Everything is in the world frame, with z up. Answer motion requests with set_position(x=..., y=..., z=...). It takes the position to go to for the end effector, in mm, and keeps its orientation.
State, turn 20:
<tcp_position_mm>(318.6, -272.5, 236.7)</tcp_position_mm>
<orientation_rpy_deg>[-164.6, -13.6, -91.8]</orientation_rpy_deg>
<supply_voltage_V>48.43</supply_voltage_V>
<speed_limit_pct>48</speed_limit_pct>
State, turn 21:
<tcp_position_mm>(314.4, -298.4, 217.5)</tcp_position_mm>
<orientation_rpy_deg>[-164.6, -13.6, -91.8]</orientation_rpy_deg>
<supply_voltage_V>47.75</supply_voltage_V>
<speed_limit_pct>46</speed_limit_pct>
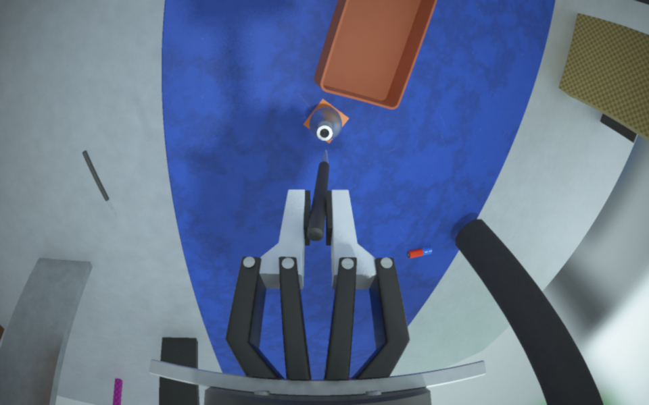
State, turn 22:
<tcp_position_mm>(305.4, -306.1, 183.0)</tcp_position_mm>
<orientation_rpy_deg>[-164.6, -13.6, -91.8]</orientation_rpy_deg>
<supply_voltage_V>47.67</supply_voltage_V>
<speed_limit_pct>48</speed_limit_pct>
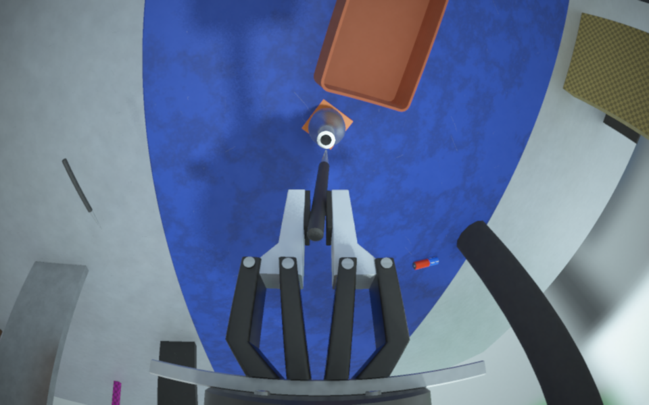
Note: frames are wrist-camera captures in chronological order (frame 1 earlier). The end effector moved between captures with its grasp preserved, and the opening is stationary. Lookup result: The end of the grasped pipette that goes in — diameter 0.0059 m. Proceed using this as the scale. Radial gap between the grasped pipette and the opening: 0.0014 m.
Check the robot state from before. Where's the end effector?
(305.4, -306.1, 183.0)

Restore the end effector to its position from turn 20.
set_position(x=318.6, y=-272.5, z=236.7)

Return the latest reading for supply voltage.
47.67 V
